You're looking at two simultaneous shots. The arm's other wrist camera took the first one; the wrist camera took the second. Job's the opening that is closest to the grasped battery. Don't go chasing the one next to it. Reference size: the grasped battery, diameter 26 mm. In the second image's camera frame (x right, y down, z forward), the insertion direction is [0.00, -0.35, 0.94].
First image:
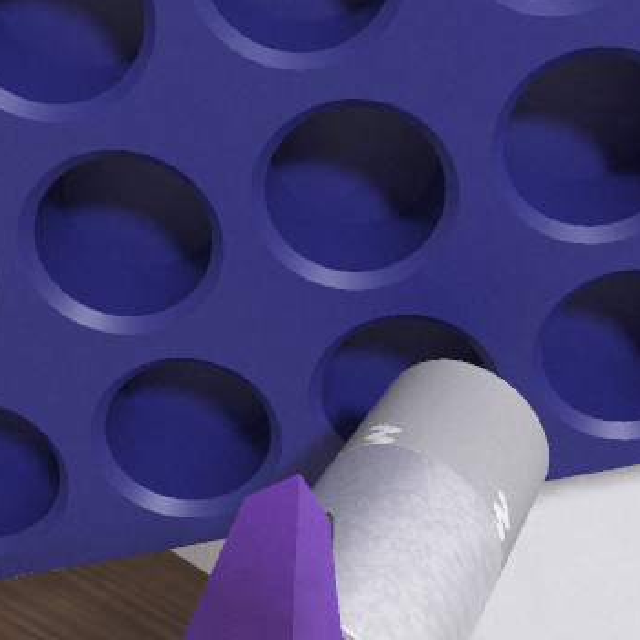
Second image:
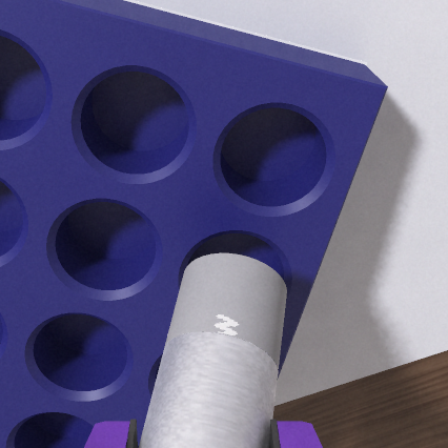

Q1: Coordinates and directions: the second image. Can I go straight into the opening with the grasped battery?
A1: Not yet. Tilt the grasped battery's tail end 12.7° to the right and 21.7° toward the viewer, pivoting on its tip. Shift the grasped battery 10 mm away from the viewer. Then push it straight in.
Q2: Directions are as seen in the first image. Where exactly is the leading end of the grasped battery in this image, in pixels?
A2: (463, 436)
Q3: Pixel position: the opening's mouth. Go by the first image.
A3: (405, 399)
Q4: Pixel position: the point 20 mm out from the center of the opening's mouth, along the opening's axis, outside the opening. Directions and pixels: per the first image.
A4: (409, 480)
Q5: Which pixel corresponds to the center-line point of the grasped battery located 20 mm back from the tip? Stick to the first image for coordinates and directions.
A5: (411, 523)
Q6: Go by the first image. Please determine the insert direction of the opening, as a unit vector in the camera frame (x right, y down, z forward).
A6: [0.00, -0.35, 0.94]
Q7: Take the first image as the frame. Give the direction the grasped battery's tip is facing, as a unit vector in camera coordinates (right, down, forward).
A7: [0.42, -0.32, 0.85]
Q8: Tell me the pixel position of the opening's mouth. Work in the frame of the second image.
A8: (235, 280)
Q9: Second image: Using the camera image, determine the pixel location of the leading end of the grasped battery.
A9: (234, 284)
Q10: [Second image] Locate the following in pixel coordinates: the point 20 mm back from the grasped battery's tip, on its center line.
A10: (221, 358)
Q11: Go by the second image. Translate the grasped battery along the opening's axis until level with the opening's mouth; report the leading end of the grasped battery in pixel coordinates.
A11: (232, 250)
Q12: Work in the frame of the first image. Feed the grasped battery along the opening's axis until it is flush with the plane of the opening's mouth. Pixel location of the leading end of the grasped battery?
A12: (455, 371)
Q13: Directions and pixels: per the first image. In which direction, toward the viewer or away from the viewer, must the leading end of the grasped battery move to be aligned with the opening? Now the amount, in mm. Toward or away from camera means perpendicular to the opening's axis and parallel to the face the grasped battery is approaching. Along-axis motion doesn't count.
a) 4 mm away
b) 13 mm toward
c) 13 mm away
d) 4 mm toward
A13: a
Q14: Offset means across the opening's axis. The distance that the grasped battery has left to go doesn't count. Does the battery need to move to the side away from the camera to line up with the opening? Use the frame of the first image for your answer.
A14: Yes
